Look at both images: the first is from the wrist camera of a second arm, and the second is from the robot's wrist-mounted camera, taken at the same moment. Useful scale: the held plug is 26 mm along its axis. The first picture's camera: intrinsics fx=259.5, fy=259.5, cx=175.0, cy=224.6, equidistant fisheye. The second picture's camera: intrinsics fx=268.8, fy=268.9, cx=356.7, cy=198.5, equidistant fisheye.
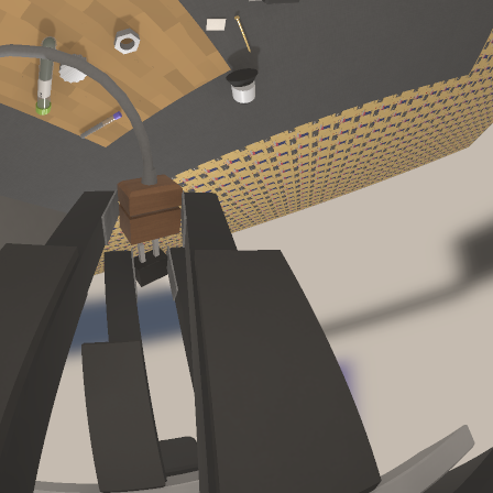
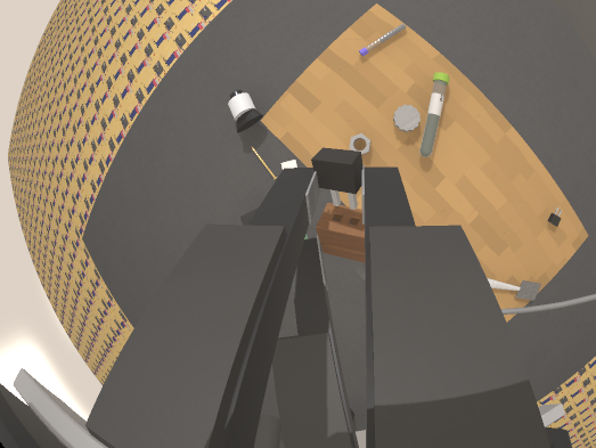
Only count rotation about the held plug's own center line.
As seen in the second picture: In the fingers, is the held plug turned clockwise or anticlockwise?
Clockwise
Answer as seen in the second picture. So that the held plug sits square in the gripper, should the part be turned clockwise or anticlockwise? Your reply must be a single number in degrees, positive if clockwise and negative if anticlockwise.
-22
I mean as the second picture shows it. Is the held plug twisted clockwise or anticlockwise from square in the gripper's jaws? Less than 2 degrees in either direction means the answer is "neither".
Clockwise
